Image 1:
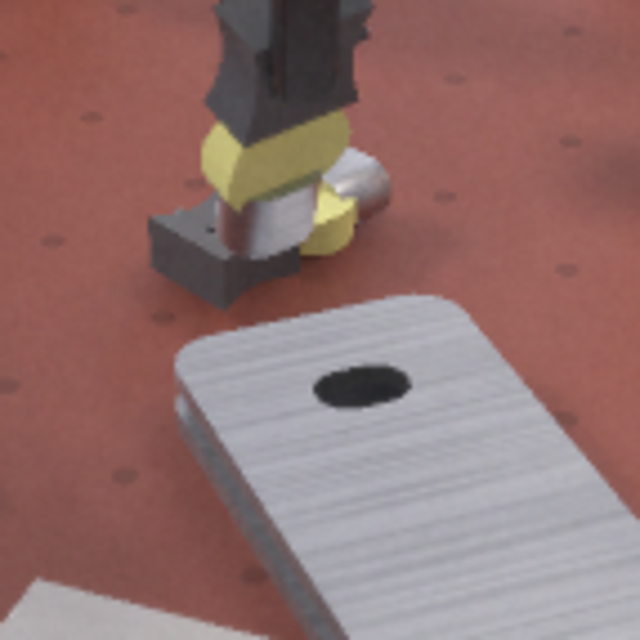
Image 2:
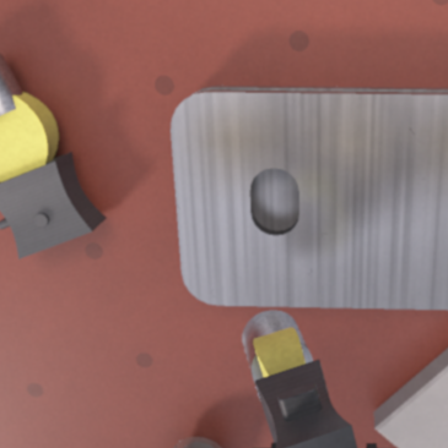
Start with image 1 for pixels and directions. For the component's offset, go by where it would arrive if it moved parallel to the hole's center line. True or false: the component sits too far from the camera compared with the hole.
False
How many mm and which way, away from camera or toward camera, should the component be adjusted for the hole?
7.0 mm away from the camera.
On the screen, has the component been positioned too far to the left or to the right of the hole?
It has been positioned too far to the left.
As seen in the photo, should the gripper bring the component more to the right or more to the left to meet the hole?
It should bring it more to the right.
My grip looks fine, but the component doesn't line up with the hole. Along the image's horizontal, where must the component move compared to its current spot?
To the right of it.
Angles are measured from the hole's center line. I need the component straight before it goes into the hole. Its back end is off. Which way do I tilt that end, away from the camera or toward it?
Away from the camera.
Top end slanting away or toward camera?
toward
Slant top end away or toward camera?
away
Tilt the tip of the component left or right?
Right
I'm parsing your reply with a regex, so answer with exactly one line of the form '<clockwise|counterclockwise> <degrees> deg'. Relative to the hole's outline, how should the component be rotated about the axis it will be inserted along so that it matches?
clockwise 13 deg
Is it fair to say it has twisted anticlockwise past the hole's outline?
Yes
